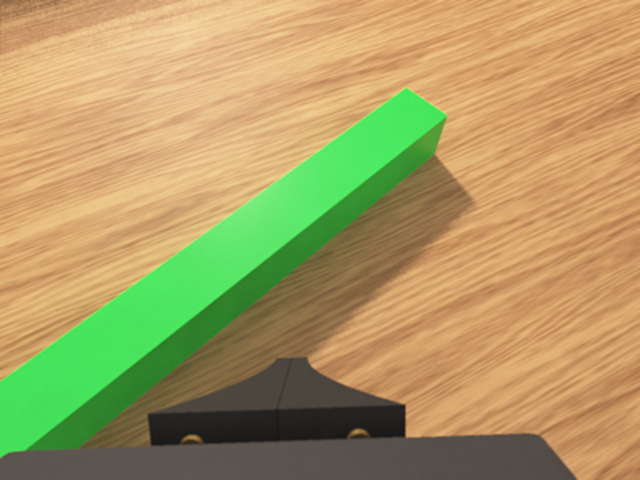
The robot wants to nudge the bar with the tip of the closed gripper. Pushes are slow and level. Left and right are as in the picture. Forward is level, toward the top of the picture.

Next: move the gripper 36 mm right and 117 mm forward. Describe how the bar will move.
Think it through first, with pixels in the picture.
The push goes from (292, 366) to (377, 113).
In the picture, it goes mostly up.
The center of mass is at (252, 252). Projected to the push's height, it's at (251, 248).
The push's line passes right of the center of mass.
Pushing up, right of the center of mass, turns it counterclockwise.
Answer: It slides, and turns counterclockwise by about 15° (seen from above).

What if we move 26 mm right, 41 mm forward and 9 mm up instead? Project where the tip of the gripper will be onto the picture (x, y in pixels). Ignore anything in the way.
(365, 247)

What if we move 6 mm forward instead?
(293, 348)

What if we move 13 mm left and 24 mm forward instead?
(260, 301)

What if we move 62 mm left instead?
(109, 367)
